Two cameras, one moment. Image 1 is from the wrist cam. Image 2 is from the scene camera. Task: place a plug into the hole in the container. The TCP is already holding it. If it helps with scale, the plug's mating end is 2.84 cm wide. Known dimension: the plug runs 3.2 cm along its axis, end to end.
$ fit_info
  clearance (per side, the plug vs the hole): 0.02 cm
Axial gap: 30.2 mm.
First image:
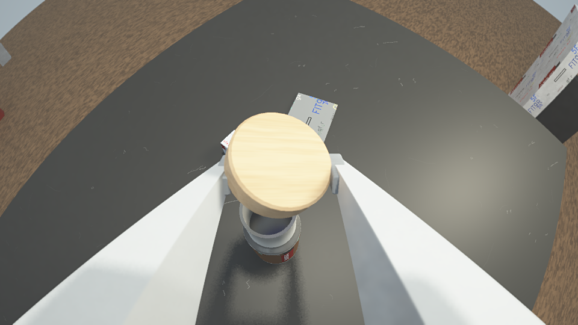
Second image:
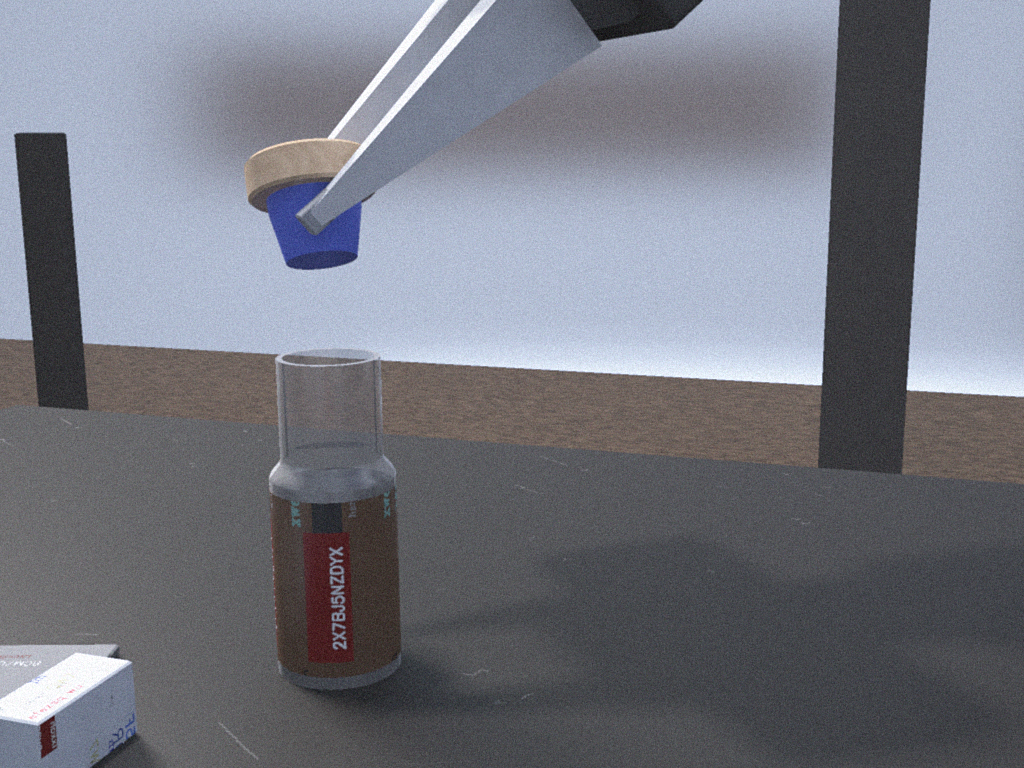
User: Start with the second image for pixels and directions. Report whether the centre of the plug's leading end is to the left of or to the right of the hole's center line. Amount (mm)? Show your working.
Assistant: Bottom at (322, 260), hole at (328, 356)
Gap along the axis ≈ 30.2 mm
Pushed straight in, it lands at (325, 357)
Its miss has a component of 2.6 px to the left
Scale that way ≈ 3.25 px/mm
Offset = 2.6 / 3.25 = 0.8 mm
Answer: left, 0.8 mm
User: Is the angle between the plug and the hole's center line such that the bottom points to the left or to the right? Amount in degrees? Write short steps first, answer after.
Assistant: Bottom at (322, 260)
30 mm back along its center line: (309, 166)
If it were straight, that would be at (318, 160)
The difference has a component of 8.7 px to the left
At about 3.33 px/mm, that's 8.7 / 3.33 = 2.6 mm
Its tail end leans asin(2.6 / 30) = 5° that way, so its bottom points to the right
Answer: right, 5°
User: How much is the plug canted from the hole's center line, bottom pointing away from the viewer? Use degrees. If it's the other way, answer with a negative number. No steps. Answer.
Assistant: -20
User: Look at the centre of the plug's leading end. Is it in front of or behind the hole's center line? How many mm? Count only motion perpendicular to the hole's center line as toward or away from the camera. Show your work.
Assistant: The second image: bottom at (322, 260), hole at (328, 356)
The first image: bottom at (260, 188), hole at (267, 209)
Let g be the gap along the axis, d the offset away from the second image's camera, and s the offset to the right in the second image
s ≈ -0.8 mm
In the second image it looks 29.4 mm out along the axis: 0.98 g + 0.18 d = 29.4
In the first image it looks -1.1 mm across the axis (right is positive): 0.89 d - 0.45 s = -1.1
Solving: g = 30.3 mm, d = -1.6 mm
Answer: in front, 1.6 mm
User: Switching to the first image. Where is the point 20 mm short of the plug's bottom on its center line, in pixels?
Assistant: (273, 170)
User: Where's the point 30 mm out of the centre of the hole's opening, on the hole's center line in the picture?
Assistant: (263, 190)
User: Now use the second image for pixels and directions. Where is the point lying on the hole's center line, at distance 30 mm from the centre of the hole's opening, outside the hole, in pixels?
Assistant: (324, 260)
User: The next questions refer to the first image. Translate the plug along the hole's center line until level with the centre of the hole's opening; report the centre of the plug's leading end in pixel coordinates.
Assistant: (265, 207)
